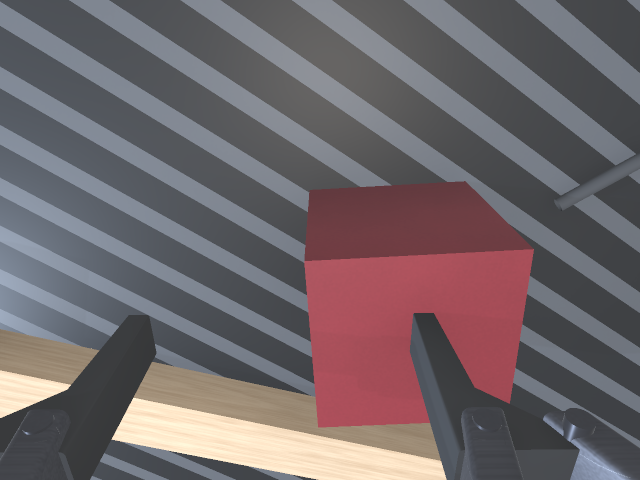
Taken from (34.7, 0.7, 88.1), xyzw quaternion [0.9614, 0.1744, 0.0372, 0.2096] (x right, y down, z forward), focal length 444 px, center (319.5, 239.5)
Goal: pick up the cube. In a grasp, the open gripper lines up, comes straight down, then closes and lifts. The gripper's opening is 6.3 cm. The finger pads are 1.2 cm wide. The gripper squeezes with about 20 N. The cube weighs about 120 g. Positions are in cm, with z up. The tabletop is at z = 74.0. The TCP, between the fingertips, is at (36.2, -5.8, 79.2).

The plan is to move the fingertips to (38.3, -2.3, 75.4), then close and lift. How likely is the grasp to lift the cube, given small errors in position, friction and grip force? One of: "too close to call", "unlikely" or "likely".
likely

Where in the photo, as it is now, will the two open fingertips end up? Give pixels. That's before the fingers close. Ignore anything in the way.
(291, 189) and (503, 187)

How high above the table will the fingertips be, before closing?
1.4 cm

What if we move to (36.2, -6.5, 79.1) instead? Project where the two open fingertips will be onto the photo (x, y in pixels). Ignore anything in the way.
(149, 351) and (398, 350)

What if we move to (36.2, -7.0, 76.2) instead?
(177, 306) and (376, 305)
